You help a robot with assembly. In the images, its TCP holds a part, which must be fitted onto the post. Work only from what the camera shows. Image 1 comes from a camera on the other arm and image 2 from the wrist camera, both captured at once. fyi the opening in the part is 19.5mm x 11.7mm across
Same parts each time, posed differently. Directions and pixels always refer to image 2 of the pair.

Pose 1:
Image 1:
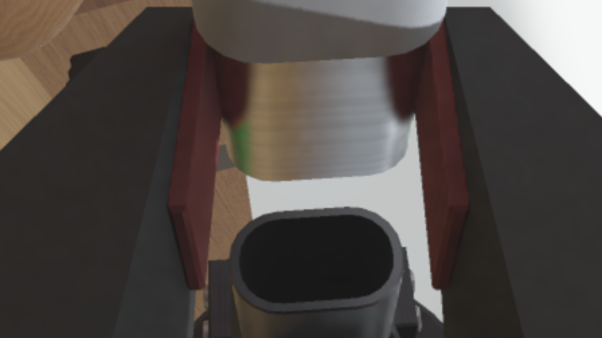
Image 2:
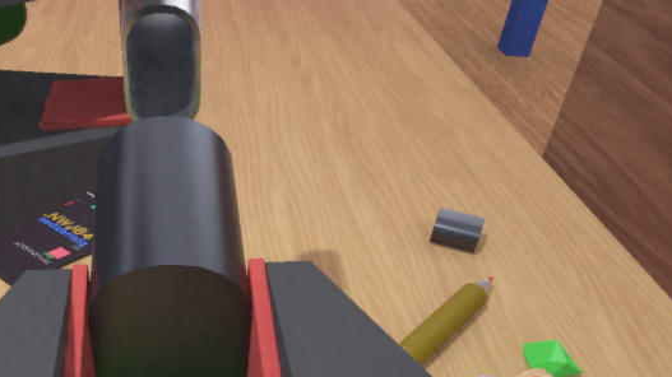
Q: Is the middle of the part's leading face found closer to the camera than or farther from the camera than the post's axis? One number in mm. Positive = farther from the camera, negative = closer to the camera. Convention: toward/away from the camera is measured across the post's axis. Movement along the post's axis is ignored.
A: 0

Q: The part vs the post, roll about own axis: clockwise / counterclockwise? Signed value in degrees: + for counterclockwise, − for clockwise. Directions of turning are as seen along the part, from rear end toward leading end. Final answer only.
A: 0

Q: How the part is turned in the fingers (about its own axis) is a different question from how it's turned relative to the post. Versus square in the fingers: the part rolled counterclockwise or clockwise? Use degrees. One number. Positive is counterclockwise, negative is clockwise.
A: 0

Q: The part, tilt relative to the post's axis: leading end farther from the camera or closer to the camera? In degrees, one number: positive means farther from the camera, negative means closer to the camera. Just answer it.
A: 0

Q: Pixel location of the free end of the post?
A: (161, 72)

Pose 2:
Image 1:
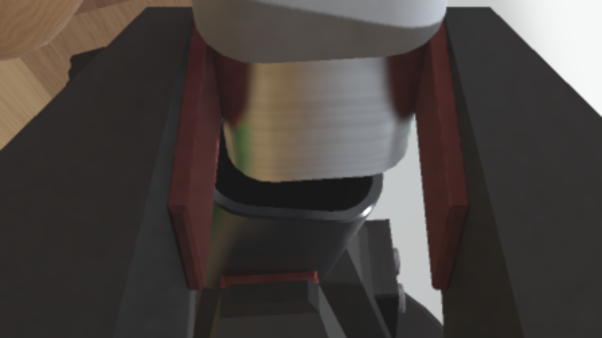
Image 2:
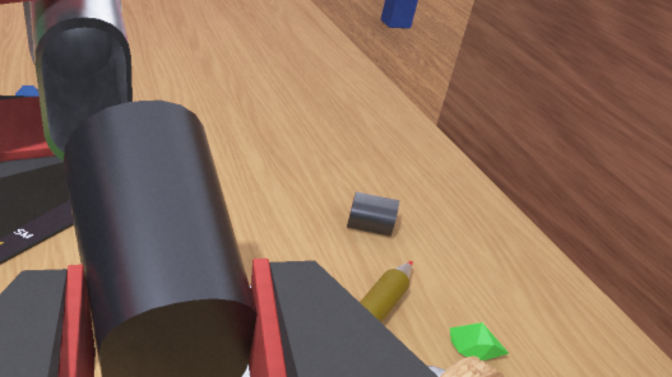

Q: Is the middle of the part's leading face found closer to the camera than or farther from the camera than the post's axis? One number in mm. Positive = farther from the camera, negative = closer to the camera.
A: 3

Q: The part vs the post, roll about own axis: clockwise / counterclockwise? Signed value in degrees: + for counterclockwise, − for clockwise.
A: 2

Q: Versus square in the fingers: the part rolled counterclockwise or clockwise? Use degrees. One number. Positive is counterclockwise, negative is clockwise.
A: -2

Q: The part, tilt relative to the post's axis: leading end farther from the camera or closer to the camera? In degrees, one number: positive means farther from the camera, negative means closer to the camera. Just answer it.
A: -14

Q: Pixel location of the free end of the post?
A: (86, 97)

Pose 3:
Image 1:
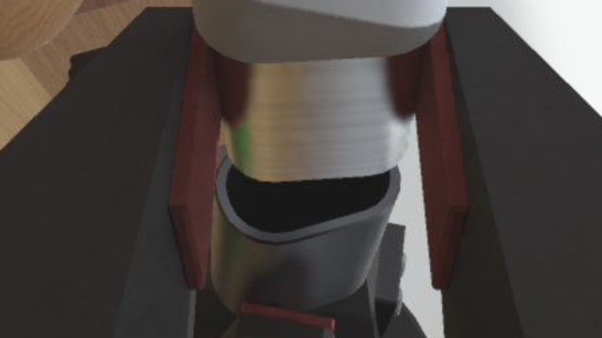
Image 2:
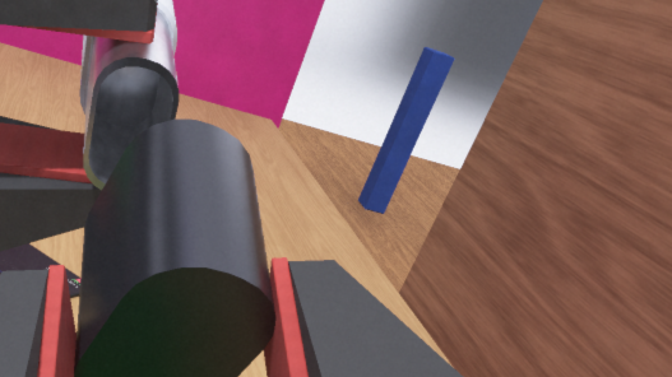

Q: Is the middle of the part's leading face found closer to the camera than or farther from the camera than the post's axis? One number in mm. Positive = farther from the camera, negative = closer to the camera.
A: 2

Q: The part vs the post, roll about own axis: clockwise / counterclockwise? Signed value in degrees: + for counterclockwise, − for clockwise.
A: -16

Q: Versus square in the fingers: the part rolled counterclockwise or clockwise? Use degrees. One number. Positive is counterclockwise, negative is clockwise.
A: -30

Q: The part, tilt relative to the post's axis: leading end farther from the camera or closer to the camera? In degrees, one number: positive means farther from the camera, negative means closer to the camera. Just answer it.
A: -6

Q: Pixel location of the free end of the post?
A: (129, 131)

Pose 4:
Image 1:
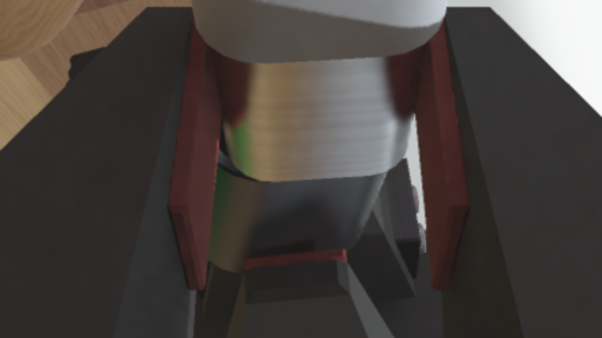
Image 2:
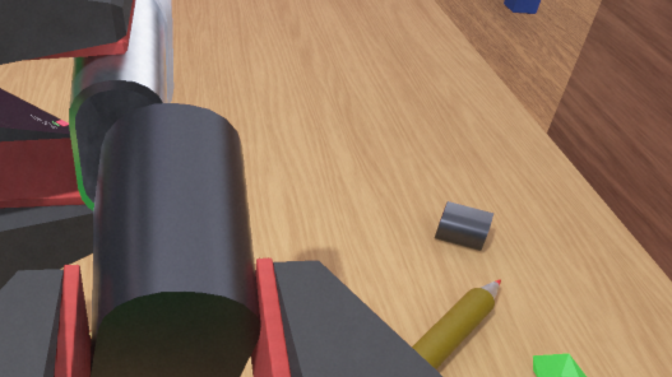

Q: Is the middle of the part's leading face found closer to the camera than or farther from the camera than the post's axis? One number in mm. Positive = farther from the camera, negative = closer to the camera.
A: 1

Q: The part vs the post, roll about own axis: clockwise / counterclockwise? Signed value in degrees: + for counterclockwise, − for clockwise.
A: -10

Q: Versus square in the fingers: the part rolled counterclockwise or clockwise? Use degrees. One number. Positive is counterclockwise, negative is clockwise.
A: -10

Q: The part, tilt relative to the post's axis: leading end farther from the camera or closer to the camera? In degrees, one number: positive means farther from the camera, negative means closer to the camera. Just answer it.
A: -8

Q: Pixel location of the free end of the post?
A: (121, 155)
